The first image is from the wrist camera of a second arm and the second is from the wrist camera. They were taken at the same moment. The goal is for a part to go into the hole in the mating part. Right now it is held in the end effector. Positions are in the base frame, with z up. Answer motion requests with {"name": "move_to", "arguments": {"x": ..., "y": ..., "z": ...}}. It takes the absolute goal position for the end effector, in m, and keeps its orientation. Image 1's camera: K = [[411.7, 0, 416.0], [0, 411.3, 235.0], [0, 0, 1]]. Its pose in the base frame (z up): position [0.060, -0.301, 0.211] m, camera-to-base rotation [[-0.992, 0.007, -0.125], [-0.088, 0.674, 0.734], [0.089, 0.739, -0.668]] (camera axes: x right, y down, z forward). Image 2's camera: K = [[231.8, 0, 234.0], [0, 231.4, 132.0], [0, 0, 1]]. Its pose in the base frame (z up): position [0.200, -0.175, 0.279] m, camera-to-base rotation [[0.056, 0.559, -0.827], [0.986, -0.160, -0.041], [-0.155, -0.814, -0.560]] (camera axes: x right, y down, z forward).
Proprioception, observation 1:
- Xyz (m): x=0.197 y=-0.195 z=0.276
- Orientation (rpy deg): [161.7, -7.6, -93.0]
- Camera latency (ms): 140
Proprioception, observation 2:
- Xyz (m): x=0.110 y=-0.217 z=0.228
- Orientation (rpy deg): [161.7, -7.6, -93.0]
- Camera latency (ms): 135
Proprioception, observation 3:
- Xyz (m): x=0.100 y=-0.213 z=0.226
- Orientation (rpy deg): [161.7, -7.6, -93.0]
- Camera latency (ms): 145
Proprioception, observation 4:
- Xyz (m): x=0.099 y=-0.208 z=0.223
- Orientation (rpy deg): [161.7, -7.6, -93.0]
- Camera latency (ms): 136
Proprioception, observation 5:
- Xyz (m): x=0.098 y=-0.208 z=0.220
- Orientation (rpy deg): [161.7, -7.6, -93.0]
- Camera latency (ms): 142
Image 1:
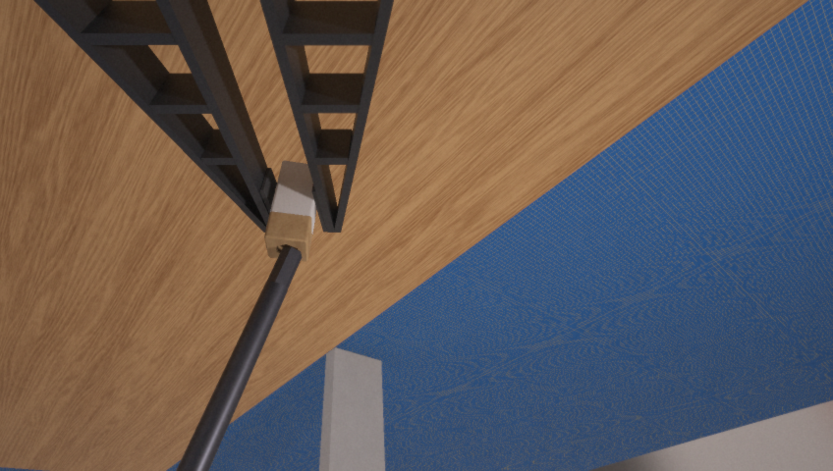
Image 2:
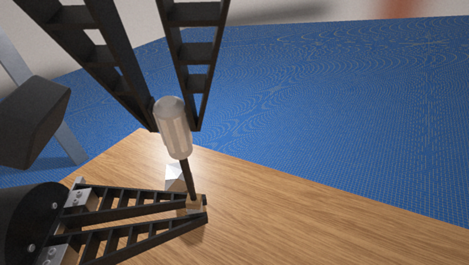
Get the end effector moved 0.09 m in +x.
{"name": "move_to", "arguments": {"x": 0.188, "y": -0.208, "z": 0.220}}

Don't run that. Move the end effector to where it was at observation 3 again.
{"name": "move_to", "arguments": {"x": 0.100, "y": -0.213, "z": 0.226}}
